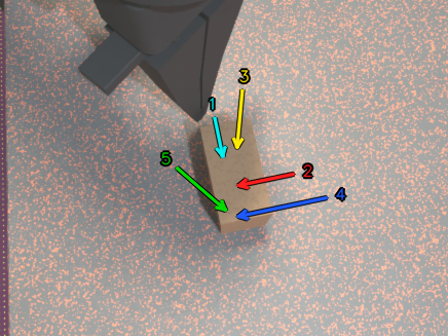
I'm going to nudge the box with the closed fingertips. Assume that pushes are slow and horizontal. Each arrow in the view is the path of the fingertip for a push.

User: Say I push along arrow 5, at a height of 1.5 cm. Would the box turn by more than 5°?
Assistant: Yes
